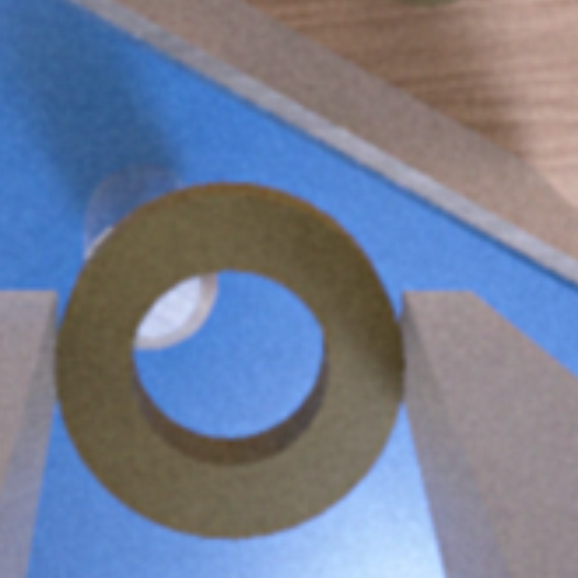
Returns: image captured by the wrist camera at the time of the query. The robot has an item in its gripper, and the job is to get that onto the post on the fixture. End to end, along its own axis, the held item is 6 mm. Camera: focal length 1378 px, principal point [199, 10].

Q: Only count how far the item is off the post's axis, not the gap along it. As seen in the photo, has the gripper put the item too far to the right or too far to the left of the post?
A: It has put it too far to the right.
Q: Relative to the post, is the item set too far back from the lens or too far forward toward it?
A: Too far forward toward the lens, 2.9 mm.
